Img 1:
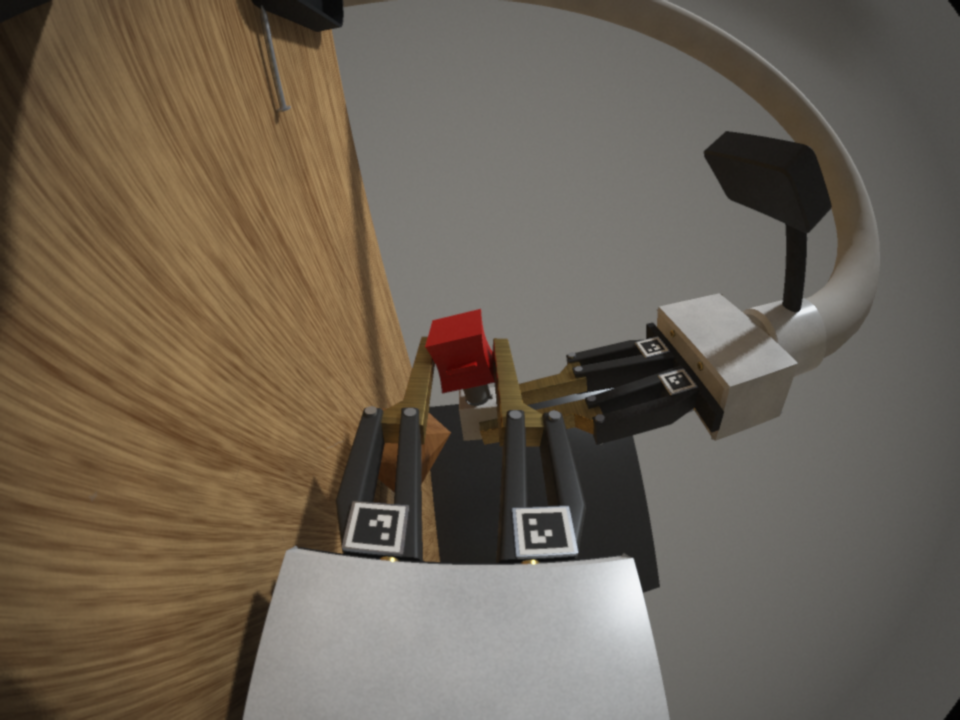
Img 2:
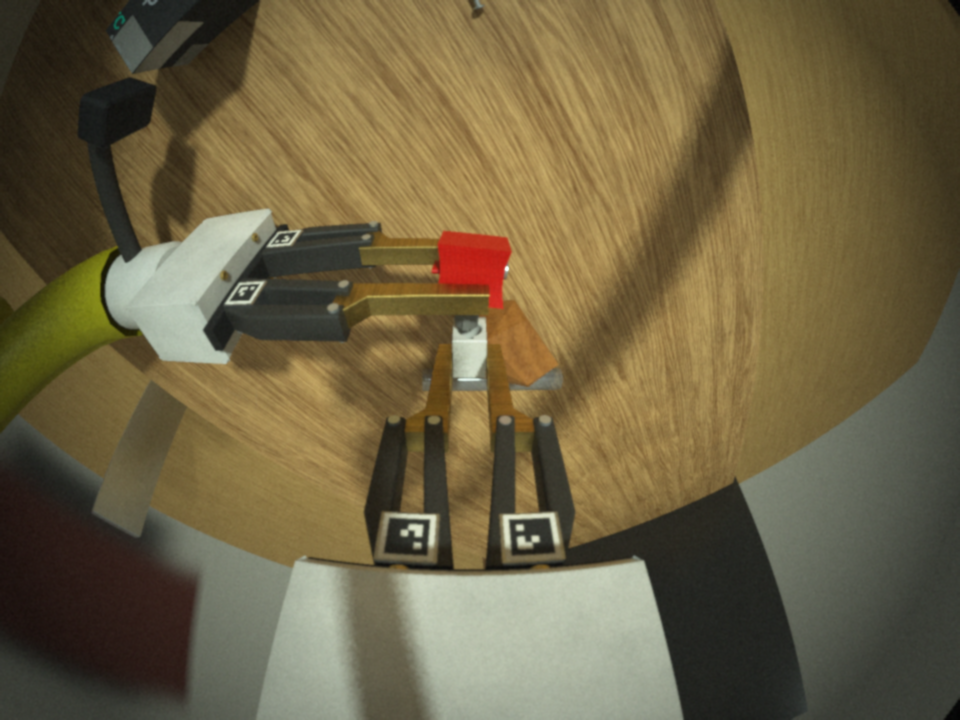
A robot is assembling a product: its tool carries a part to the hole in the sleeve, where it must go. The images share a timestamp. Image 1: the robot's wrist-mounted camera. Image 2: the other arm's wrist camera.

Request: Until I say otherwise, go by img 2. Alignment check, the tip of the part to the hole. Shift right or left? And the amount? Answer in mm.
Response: right, 1.7 mm
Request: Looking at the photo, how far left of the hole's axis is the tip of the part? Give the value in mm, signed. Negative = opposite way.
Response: 1.7
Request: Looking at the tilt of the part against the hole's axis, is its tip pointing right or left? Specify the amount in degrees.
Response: left, 6°
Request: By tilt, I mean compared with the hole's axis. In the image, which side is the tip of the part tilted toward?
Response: Left
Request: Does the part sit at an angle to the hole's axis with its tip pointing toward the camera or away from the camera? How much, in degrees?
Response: toward, 9°
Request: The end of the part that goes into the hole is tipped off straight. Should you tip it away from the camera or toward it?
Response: away
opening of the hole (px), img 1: [477, 397]
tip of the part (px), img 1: [476, 396]
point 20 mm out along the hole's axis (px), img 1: [473, 367]
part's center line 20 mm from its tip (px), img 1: [466, 365]
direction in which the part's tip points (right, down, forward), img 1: [0.26, 0.85, 0.46]
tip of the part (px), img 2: [465, 324]
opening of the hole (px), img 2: [469, 328]
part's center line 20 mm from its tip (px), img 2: [470, 286]
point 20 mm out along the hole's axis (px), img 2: [469, 293]
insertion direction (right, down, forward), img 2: [0.00, 0.75, 0.66]
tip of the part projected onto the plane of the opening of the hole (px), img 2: [466, 328]
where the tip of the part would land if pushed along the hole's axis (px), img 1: [476, 400]
